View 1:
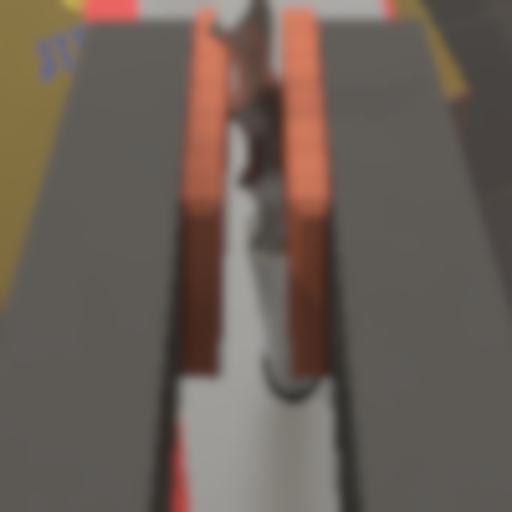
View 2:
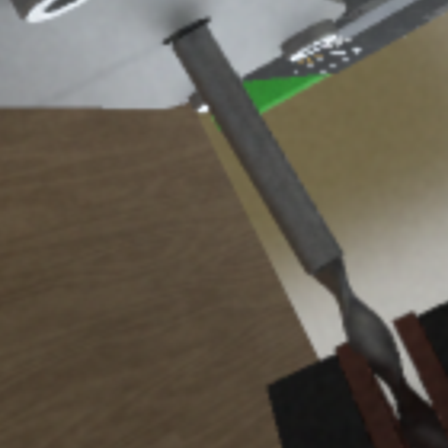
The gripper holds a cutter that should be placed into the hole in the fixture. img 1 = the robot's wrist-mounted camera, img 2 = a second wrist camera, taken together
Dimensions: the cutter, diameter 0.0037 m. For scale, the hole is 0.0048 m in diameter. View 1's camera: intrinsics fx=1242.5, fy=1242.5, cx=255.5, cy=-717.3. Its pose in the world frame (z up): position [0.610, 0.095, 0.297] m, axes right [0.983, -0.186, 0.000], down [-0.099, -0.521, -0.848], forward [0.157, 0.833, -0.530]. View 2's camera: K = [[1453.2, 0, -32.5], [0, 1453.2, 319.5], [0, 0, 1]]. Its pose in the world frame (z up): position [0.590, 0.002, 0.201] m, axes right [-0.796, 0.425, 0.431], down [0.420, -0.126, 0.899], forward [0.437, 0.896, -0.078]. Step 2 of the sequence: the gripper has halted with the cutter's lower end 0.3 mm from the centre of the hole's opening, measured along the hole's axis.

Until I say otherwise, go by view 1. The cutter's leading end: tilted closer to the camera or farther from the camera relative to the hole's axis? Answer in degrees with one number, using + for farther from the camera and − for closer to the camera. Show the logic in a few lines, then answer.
If it were straight, the cutter would be seen about 17° from end-on
It's seen about 16° from end-on
Its rear end leans 17 - 16 = 1° closer to the camera, so its leading end points farther from the camera
Final answer: 1
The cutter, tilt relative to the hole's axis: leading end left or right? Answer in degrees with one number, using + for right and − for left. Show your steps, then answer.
Leading end at (293, 363)
50 mm back along its center line: (241, 31)
If it were straight, that would be at (307, 12)
The difference has a component of 64.9 px left
At about 18.28 px/mm, that's 64.9 / 18.28 = 3.6 mm
Its rear end leans asin(3.6 / 50) = 4° that way, so its leading end points right
Final answer: 4
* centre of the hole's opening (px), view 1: (293, 364)
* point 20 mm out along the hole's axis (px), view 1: (297, 250)
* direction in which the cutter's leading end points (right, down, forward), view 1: [0.07, 0.84, 0.54]
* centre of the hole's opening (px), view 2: (186, 31)
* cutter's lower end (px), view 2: (187, 33)
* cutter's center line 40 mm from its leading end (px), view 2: (421, 424)
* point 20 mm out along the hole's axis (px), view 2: (286, 231)
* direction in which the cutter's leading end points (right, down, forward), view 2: [-0.49, -0.87, 0.11]
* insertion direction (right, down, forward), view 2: [-0.43, -0.90, 0.08]
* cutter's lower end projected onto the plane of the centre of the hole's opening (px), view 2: (186, 31)
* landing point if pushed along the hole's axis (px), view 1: (293, 365)
